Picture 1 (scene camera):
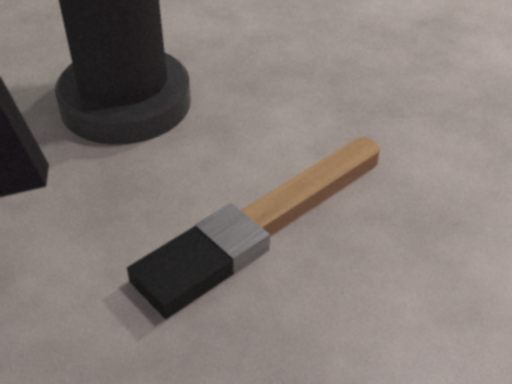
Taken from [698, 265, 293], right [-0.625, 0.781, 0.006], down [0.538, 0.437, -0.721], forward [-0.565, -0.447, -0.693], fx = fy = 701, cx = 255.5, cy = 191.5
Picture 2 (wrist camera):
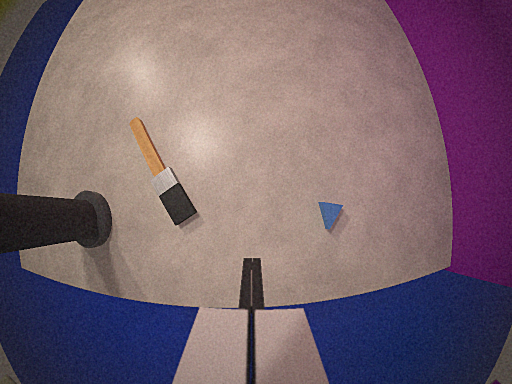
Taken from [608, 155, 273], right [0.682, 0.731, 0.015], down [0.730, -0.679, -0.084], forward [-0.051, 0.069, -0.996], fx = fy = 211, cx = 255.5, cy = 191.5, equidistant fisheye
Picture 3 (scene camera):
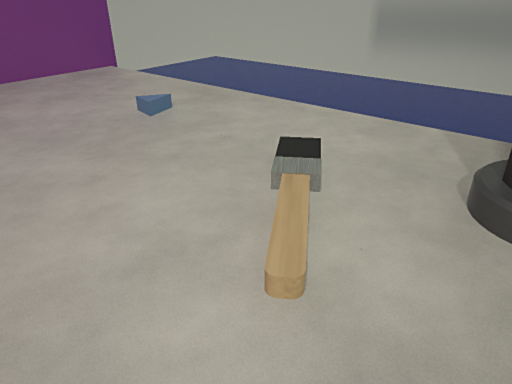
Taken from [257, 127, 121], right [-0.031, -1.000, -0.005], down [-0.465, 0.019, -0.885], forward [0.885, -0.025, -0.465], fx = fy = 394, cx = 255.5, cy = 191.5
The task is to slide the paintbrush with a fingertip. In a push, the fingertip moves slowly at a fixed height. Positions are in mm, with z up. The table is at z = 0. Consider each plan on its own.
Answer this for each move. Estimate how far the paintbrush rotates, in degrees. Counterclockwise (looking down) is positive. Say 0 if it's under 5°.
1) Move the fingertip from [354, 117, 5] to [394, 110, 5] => 0
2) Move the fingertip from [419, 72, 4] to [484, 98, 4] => -13
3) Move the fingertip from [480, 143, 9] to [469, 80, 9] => 24
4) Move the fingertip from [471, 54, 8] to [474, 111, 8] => -17
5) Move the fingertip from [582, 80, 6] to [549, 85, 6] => 0
